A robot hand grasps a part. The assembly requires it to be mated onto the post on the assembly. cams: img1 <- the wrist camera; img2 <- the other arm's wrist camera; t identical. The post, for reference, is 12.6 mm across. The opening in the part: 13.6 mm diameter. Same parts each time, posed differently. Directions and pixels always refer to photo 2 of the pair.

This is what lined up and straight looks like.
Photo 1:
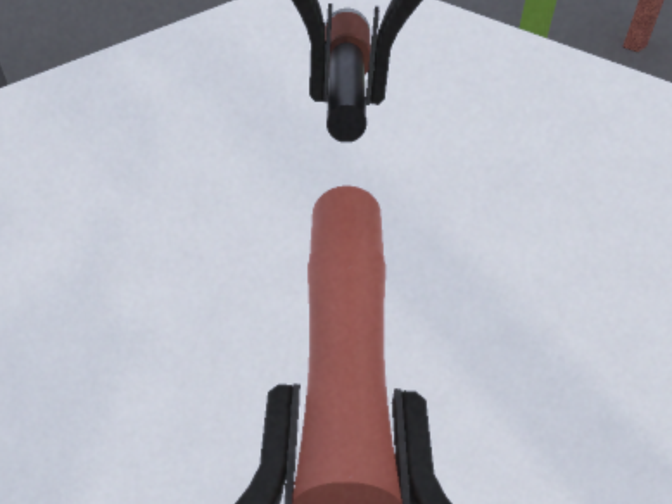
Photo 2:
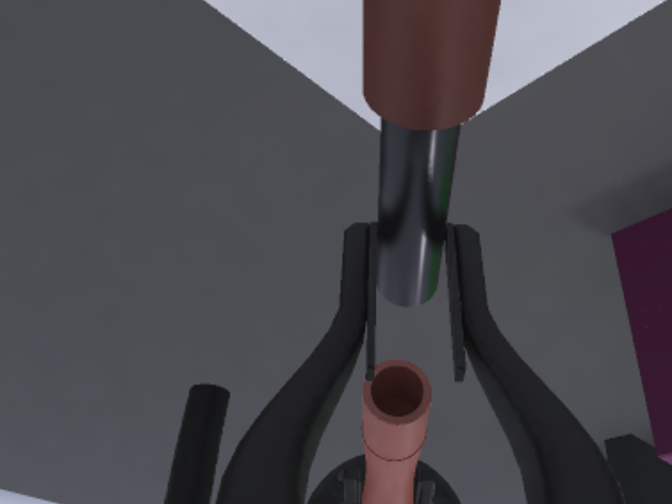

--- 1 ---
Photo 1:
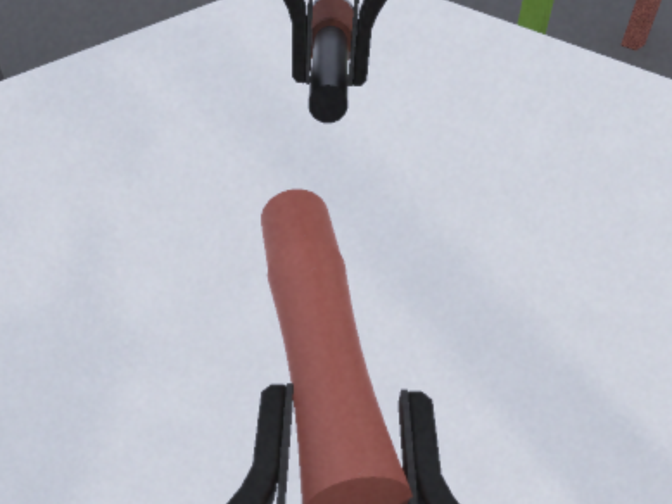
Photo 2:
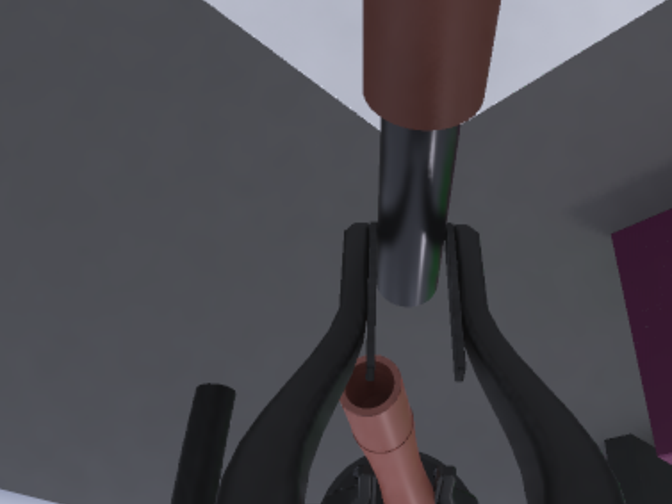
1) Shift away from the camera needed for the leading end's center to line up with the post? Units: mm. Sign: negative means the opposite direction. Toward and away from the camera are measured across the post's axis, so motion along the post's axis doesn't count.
-4

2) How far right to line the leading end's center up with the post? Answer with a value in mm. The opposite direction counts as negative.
7
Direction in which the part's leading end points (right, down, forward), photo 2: [-0.15, -0.72, -0.68]

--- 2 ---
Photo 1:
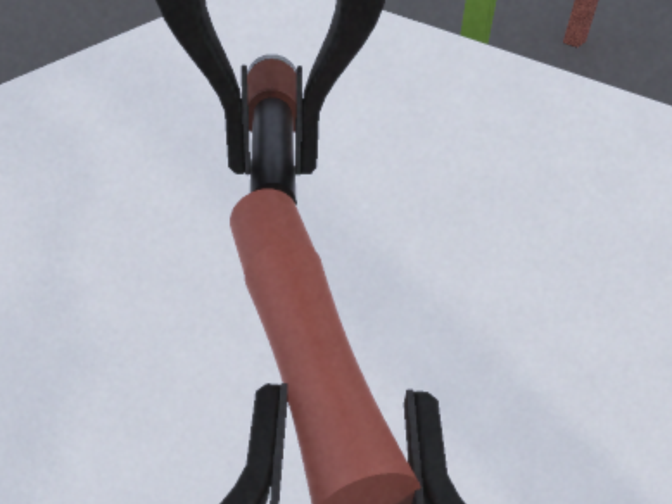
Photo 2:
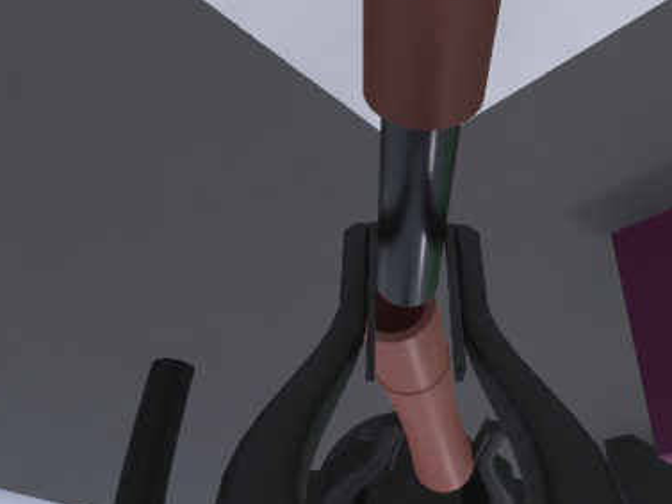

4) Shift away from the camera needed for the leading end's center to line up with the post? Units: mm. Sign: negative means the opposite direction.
1

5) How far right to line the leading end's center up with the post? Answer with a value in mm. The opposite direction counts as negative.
2
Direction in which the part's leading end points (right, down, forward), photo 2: [-0.18, -0.71, -0.68]

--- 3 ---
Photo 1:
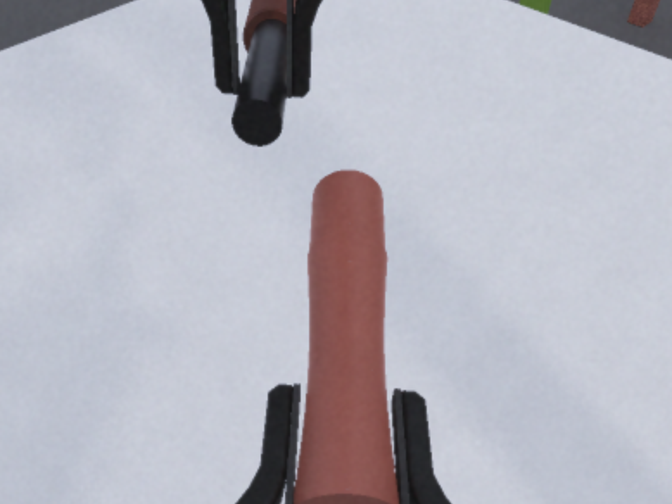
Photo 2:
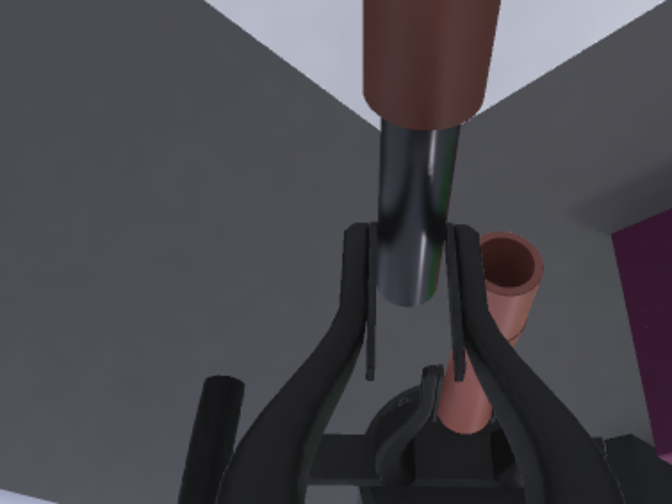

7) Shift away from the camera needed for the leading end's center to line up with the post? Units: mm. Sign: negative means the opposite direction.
-18

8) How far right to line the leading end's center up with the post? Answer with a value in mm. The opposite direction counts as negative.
-20
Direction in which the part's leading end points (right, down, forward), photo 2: [0.03, -0.67, -0.74]

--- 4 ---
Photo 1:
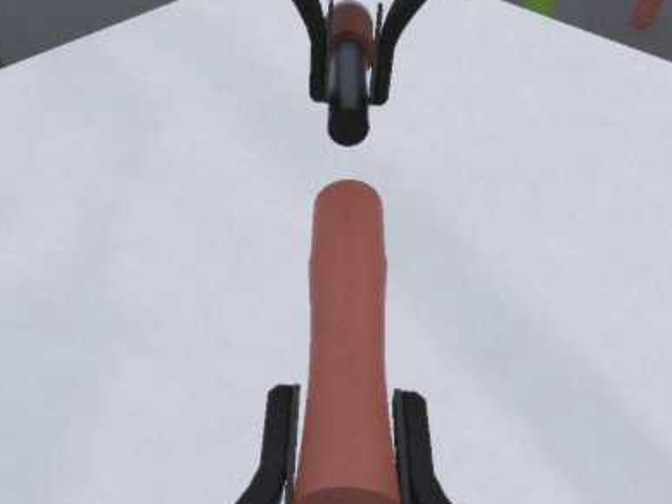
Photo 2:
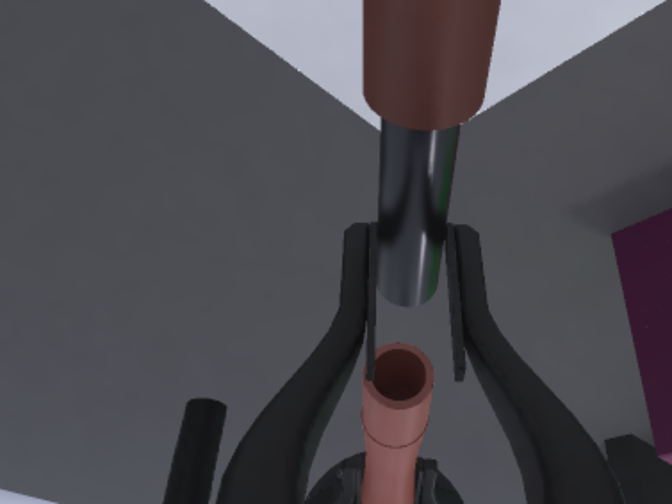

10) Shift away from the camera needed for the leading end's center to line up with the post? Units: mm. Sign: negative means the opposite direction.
0

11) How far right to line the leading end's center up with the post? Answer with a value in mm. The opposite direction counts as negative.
0
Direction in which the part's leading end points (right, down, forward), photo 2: [0.04, -0.71, -0.70]
